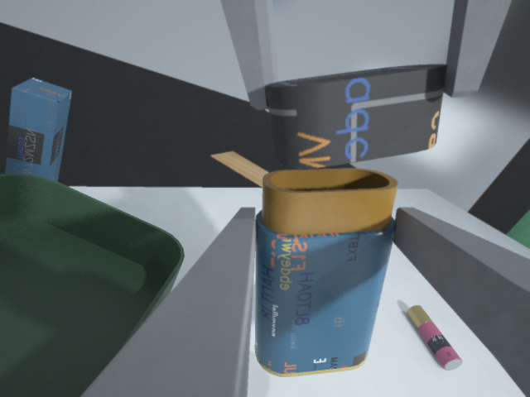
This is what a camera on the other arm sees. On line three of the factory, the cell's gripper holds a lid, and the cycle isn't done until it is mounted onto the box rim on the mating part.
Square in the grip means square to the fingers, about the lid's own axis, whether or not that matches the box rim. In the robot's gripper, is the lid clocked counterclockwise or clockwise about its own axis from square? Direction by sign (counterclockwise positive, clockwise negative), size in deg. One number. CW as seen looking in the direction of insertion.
+28.4
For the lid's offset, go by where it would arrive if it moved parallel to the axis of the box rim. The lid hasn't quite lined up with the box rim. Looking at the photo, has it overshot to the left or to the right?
It has overshot to the right.
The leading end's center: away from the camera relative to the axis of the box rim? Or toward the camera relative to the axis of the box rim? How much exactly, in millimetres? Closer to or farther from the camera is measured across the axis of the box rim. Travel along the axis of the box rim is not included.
4.0 mm toward
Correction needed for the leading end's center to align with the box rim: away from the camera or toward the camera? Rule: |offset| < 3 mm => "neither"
Away
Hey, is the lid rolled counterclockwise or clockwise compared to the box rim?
Counterclockwise
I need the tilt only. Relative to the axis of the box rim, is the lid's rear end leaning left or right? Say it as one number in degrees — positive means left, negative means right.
+6.6
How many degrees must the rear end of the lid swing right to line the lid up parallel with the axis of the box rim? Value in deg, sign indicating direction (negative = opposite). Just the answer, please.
+6.6
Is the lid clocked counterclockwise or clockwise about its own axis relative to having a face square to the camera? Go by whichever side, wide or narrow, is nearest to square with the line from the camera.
Counterclockwise
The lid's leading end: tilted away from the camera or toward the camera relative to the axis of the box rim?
Away
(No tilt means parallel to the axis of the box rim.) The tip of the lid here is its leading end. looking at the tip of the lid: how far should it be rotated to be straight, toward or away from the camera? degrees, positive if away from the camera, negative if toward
-3.0°
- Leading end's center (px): (352, 148)
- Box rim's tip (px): (329, 179)
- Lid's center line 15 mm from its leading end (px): (352, 107)
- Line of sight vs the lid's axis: 73.8°
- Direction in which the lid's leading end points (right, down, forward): [0.11, 0.90, 0.43]
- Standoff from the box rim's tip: 14.5 mm
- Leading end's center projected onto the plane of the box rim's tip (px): (347, 184)
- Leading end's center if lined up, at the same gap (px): (333, 144)
